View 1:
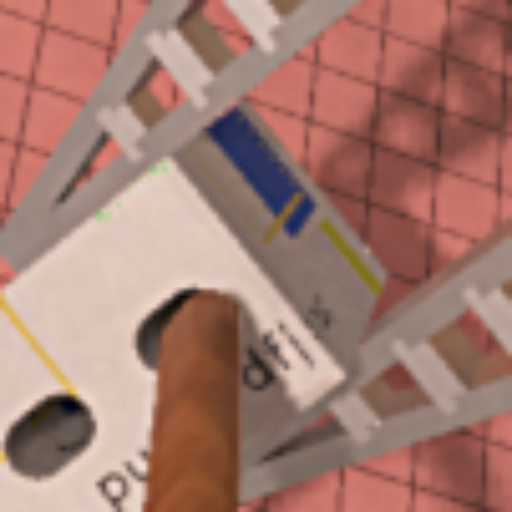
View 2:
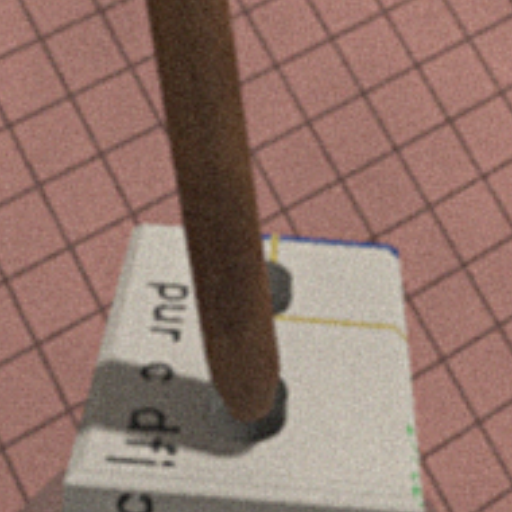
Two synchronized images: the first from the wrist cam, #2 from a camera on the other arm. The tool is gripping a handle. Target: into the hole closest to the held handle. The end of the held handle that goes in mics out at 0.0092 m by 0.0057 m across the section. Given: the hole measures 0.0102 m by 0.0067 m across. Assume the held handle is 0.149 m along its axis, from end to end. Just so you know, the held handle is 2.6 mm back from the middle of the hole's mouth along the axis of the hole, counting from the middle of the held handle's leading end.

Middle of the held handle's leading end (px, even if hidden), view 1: [200, 317]
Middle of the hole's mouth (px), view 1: [181, 331]
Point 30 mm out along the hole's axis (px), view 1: [128, 397]
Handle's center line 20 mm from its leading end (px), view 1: [196, 392]
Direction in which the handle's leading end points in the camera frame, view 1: [0.03, -0.20, 0.98]
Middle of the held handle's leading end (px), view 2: [248, 399]
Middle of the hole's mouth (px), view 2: [247, 402]
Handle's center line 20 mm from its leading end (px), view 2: [214, 181]
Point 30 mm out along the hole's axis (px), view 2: [274, 75]
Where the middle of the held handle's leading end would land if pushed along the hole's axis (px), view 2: [246, 426]
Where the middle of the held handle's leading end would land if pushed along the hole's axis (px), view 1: [204, 312]

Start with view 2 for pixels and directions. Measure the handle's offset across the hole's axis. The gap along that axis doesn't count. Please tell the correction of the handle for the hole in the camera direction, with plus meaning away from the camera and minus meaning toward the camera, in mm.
+3 mm

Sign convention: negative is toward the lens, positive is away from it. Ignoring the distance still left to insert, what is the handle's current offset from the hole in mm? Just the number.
-3

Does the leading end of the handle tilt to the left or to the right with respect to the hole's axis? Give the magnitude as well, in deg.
Right, 11.3°

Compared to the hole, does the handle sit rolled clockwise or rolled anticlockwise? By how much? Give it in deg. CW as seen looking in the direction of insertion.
Anticlockwise, 13.2°

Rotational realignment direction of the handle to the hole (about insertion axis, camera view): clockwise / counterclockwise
clockwise

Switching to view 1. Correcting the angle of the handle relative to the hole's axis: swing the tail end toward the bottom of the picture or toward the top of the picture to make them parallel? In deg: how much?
Up, 8.7°

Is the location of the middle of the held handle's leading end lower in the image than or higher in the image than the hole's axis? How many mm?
Higher, 2 mm
